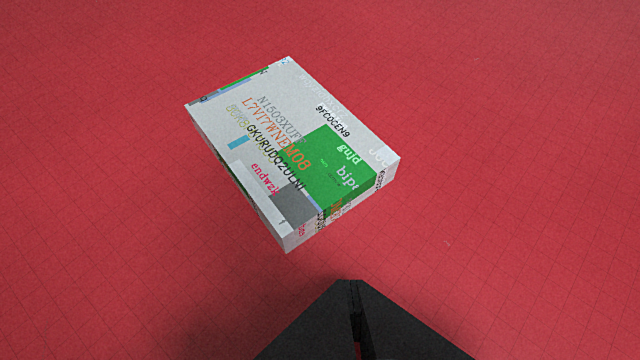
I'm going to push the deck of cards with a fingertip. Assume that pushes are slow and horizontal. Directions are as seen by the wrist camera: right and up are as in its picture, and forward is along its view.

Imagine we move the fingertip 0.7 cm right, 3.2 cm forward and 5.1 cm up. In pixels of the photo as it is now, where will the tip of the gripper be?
[356, 165]

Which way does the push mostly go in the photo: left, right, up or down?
up

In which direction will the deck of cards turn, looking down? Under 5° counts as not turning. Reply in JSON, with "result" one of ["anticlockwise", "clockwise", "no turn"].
{"result": "anticlockwise"}
